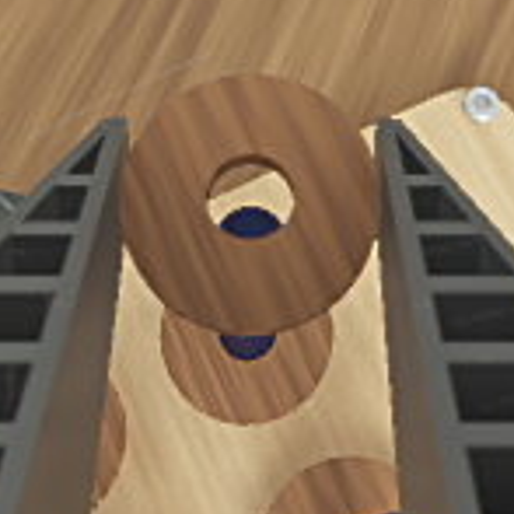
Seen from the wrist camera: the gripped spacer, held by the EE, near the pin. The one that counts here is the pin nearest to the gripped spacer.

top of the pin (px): x=250, y=239
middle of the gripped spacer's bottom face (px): x=250, y=205
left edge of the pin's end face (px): x=223, y=238
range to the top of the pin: 13.0 cm
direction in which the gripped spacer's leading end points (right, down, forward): [0.00, 0.41, 0.91]
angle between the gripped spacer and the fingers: 56 degrees
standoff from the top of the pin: 7 mm
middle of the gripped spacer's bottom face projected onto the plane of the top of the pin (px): x=250, y=223
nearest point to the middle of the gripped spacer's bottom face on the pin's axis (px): x=251, y=222

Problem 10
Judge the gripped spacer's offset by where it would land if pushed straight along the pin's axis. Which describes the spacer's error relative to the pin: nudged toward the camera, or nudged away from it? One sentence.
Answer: It's nudged away from the camera.

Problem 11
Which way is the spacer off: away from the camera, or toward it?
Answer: away
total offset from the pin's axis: 2 mm
